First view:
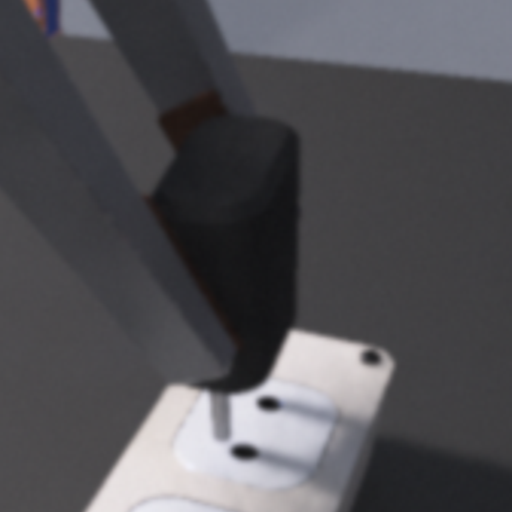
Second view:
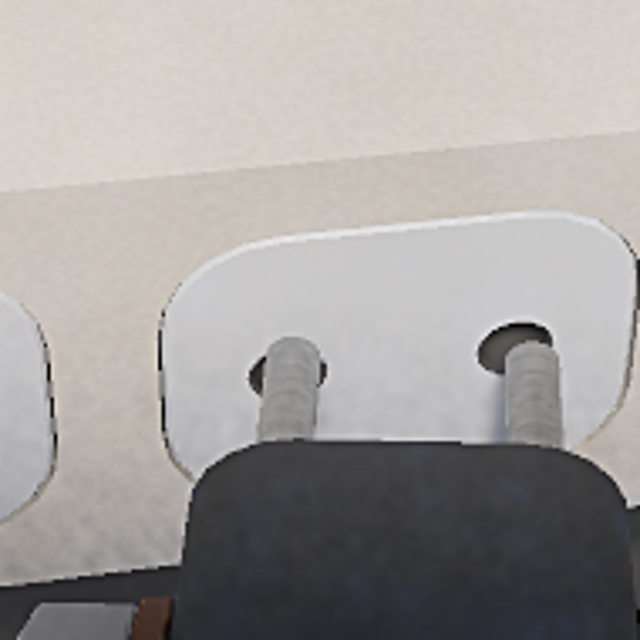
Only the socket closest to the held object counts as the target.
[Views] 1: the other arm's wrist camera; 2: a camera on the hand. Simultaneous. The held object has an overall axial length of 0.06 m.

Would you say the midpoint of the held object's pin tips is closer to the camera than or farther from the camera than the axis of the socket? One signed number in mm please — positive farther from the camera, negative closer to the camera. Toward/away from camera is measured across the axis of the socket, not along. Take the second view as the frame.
-5.3

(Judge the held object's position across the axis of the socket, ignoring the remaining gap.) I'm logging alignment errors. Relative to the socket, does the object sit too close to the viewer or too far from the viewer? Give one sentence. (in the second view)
It sits too close to the viewer.

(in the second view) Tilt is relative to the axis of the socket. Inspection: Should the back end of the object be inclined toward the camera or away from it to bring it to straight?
The back end should be inclined 6° away from the camera.

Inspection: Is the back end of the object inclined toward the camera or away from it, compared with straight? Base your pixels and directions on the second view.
The back end is inclined 6° toward the camera.
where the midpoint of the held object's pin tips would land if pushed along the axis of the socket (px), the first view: (234, 421)
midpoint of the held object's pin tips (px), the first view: (236, 406)
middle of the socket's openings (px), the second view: (402, 361)

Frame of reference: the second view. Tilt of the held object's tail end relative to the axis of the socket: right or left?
left

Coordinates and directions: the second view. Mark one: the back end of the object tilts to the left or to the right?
left
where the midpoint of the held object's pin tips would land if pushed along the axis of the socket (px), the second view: (405, 316)
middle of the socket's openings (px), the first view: (257, 427)
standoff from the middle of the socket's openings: 4.0 mm
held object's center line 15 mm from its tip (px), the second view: (409, 503)
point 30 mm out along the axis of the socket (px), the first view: (274, 308)
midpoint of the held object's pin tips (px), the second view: (413, 355)

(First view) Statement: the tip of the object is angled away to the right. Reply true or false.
true
